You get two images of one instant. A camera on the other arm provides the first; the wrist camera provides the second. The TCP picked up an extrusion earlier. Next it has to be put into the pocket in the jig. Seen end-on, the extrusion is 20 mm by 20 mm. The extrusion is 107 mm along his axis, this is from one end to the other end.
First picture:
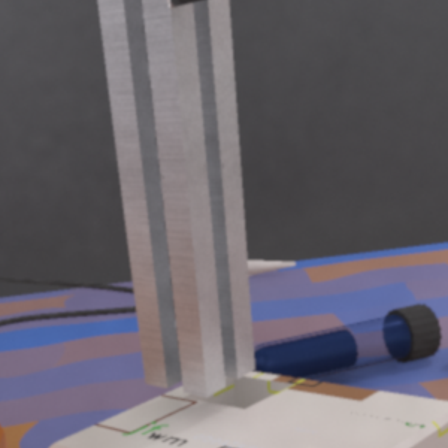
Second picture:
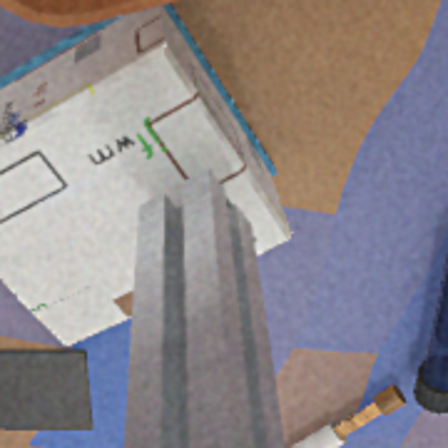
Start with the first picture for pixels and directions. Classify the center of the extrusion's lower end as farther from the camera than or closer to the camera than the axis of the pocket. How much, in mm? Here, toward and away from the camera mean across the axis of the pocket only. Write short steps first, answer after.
The first picture: tip at (200, 376), pocket at (238, 390)
The second picture: tip at (195, 215), pocket at (204, 233)
Let g be the gap along the axis, d the offset away from the first picture's camera, and s the offset to the right in the first picture
s ≈ -9.6 mm
In the first picture it looks 4.6 mm out along the axis: 0.95 g + 0.32 d + 0.01 s = 4.6
In the second picture it looks -1.3 mm across the axis (right is positive): 0.89 d - 0.46 s = -1.3
Solving: g = 7.1 mm, d = -6.4 mm
=> 6.4 mm closer
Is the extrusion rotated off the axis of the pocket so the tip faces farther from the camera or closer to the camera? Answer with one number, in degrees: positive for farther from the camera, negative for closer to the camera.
4
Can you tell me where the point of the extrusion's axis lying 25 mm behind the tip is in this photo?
(191, 282)
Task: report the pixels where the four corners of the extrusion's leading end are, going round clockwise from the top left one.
(145, 383), (193, 357), (255, 369), (207, 397)
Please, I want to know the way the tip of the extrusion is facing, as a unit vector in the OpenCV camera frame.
[0.13, 0.91, 0.40]
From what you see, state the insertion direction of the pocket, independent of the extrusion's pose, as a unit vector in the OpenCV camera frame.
[0.13, 0.93, 0.33]
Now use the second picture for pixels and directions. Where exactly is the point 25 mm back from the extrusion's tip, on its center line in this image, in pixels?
(199, 281)
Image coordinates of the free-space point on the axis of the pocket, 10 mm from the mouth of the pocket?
(209, 257)
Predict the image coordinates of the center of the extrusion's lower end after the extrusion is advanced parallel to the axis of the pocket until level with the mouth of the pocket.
(192, 199)
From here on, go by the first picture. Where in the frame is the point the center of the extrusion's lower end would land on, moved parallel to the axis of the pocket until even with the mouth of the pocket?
(202, 402)
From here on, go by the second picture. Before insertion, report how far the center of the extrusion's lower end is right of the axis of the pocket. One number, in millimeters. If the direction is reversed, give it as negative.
-1.4
